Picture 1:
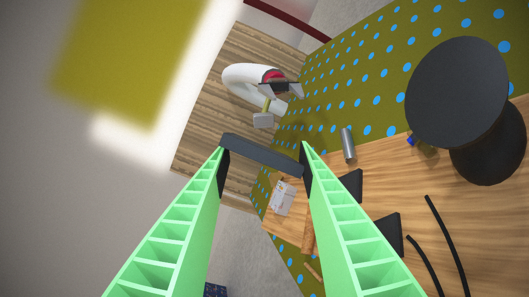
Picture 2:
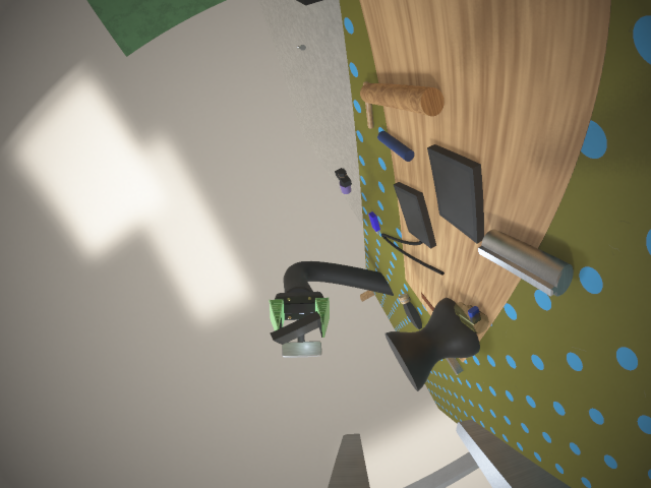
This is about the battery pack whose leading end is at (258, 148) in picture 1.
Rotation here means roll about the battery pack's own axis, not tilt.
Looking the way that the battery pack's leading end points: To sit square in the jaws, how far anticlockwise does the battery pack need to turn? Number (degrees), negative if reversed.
22.9
